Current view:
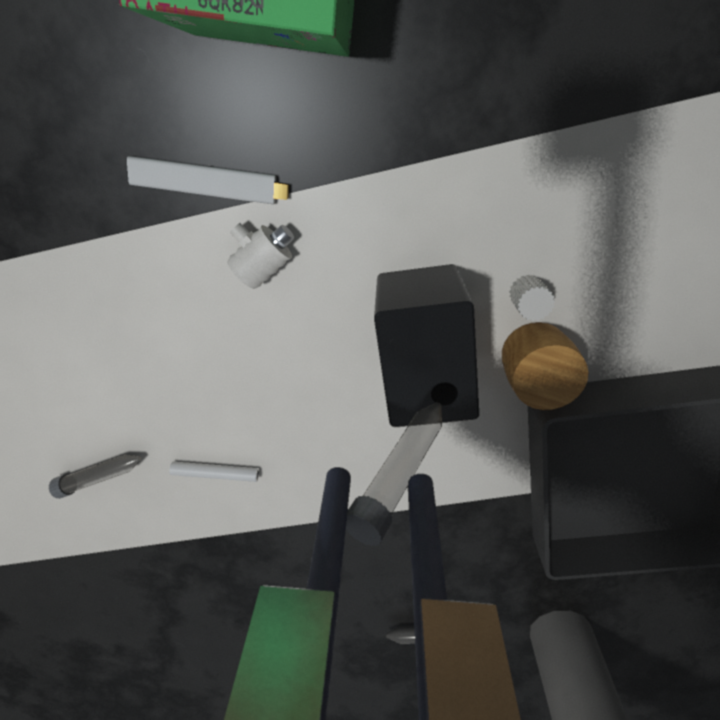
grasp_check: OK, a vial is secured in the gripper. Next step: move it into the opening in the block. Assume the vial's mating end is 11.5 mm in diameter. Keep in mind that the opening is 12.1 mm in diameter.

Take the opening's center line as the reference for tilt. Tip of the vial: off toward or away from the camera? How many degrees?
Toward, 5°
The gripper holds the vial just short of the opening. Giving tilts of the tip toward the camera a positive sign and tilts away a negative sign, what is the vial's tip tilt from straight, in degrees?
+5°
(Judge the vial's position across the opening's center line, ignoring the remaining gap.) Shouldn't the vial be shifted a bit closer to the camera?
No
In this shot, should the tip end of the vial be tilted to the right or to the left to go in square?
It should be tilted to the left.
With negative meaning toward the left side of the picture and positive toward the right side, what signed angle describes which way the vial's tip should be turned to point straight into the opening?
-28°
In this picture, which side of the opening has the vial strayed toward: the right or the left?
It has strayed toward the left.
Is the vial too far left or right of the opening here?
left
